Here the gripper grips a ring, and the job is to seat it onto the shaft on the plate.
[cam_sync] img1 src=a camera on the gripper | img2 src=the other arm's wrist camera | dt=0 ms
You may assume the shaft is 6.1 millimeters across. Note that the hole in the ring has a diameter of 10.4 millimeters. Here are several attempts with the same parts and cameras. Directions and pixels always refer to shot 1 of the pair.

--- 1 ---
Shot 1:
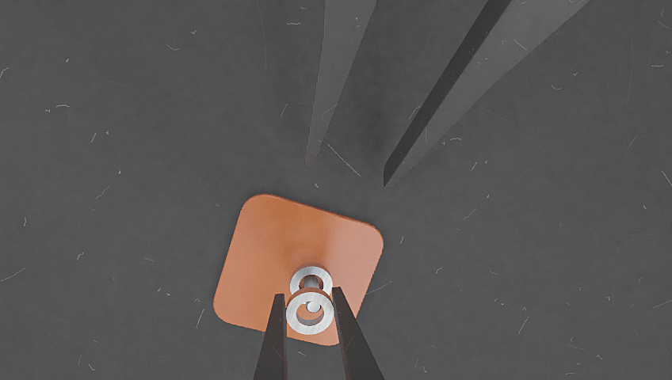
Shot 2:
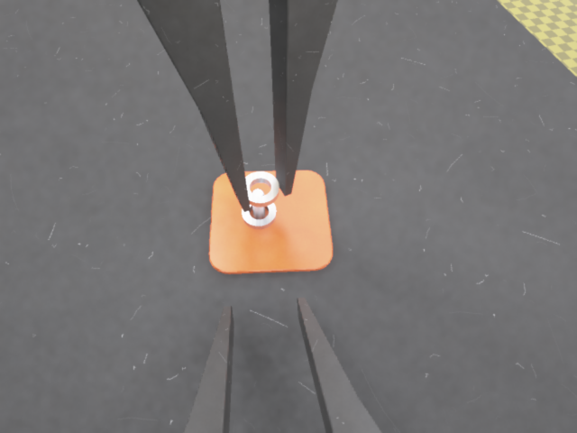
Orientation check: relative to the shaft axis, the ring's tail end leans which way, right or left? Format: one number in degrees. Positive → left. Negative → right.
1
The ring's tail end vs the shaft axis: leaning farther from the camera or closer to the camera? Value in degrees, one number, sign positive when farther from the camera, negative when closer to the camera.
0
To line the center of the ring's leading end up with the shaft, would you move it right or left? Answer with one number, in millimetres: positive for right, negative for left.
1.6
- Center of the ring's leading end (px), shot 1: [309, 307]
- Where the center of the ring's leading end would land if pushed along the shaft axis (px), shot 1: [309, 307]

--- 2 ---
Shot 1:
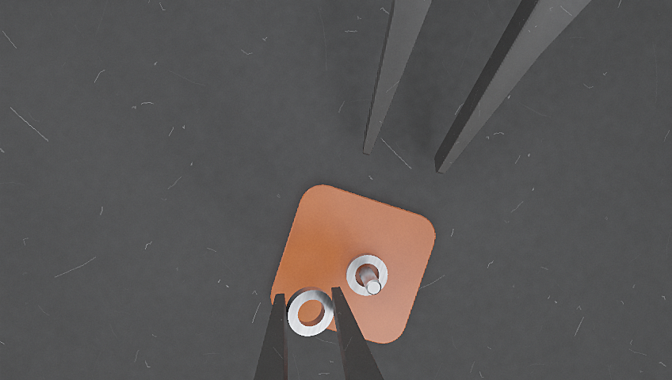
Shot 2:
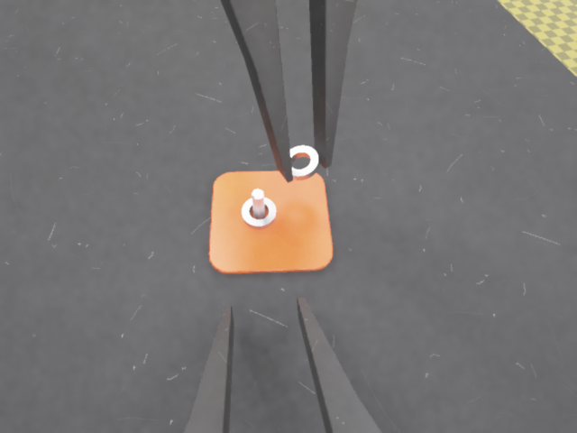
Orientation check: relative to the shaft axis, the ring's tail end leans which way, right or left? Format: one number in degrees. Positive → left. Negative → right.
-14
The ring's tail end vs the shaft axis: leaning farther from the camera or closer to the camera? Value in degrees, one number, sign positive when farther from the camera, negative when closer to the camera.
6
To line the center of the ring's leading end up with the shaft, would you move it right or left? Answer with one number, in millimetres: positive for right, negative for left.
26.3
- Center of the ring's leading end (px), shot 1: [308, 308]
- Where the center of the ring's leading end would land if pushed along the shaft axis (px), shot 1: [308, 306]
